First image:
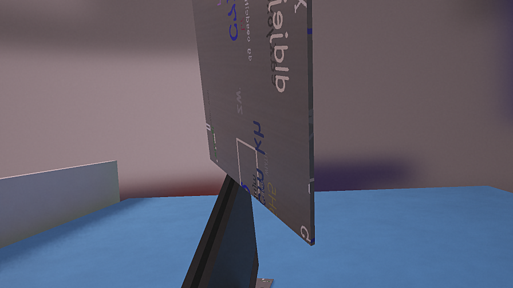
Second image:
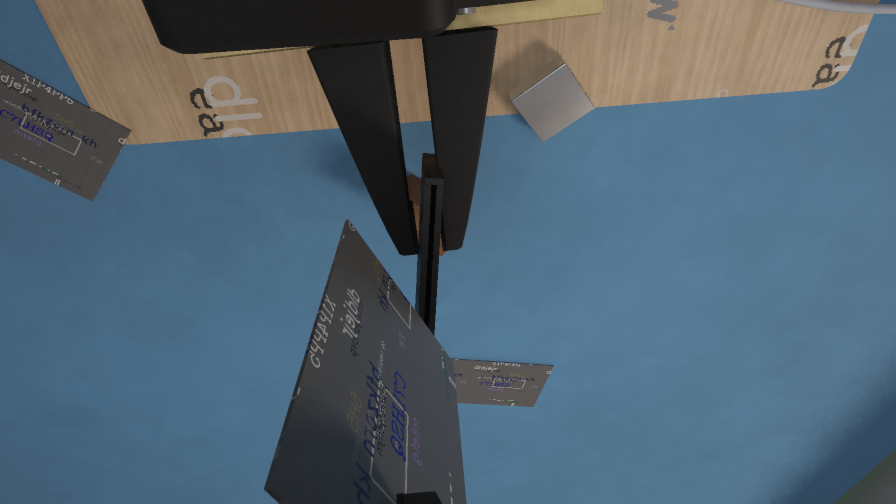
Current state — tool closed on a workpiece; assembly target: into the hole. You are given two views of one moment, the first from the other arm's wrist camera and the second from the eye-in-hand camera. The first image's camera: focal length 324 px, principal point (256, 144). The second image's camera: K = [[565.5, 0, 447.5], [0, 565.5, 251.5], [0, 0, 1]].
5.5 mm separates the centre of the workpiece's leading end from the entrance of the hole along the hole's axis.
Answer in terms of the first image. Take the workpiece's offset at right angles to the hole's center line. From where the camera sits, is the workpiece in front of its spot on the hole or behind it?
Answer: behind

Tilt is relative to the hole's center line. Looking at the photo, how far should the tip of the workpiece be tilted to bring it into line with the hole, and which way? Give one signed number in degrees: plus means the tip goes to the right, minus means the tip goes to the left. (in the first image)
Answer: 2°

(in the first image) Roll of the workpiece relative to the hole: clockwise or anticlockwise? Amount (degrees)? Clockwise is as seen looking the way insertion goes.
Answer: 35° anticlockwise

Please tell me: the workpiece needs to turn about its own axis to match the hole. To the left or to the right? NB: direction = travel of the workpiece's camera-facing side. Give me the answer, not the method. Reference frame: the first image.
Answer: left

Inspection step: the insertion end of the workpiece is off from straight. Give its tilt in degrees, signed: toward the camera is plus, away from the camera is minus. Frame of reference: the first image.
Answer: 7°

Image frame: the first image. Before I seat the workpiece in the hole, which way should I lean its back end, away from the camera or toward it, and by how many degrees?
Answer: Toward the camera, by 7 degrees.
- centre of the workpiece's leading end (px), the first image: (247, 190)
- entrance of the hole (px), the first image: (219, 216)
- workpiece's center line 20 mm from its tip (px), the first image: (241, 111)
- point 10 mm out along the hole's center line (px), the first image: (214, 182)
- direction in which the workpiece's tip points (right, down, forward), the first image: [0.06, 0.95, 0.30]
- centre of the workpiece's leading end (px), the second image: (403, 296)
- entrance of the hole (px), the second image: (428, 279)
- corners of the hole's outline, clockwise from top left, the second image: (431, 187), (436, 187), (427, 361), (421, 361)
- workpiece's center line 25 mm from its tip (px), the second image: (400, 349)
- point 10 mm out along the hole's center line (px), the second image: (429, 292)
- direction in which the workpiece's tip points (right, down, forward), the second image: [-0.05, -0.43, 0.90]
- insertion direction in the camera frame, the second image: [-0.06, -0.31, 0.95]
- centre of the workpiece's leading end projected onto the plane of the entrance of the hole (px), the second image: (403, 288)
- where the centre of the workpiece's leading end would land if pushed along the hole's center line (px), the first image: (249, 208)

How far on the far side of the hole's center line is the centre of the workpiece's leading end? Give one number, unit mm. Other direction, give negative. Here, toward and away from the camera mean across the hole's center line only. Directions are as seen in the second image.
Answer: 2.8

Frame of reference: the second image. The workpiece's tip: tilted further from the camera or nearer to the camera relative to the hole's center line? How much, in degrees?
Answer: 7° nearer

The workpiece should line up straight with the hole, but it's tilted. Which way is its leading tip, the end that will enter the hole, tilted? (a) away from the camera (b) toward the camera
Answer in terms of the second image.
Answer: b
